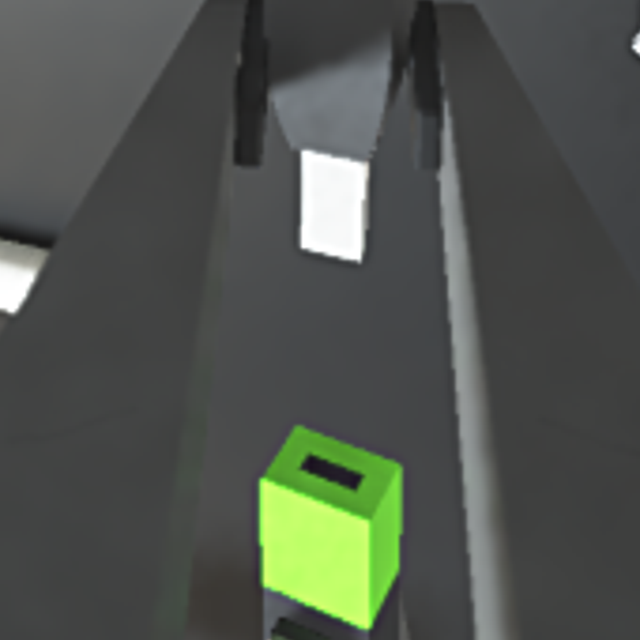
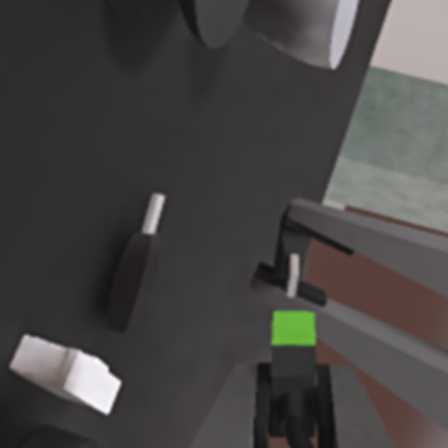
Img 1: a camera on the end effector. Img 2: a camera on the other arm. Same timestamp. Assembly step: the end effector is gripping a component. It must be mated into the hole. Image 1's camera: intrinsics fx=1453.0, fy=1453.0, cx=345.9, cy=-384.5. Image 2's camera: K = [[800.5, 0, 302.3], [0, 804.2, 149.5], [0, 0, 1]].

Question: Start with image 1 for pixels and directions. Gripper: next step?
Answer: Turn the component 8° clockwise, as seen from its rear end. Then push it straight in.
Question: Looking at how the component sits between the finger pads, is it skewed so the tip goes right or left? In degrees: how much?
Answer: 0°
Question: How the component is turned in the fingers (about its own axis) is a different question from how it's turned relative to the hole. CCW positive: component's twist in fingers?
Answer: -17°
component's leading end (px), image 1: (333, 248)
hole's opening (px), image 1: (331, 472)
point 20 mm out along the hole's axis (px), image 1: (331, 306)
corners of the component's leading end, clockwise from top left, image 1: (307, 236), (365, 249), (360, 261), (301, 247)
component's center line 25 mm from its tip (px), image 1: (340, 23)
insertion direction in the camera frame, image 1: [0.00, 0.97, 0.24]
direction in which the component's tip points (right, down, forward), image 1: [-0.03, 0.97, 0.25]
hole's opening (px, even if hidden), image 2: (293, 339)
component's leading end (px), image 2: (292, 285)
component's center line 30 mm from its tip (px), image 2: (293, 242)
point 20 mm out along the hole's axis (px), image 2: (293, 297)
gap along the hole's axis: 26.7 mm
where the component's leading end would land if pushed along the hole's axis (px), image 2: (292, 340)
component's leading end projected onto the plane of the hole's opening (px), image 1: (333, 471)
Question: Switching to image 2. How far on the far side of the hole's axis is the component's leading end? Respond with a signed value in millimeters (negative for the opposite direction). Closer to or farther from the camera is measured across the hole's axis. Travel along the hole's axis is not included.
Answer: 0.1
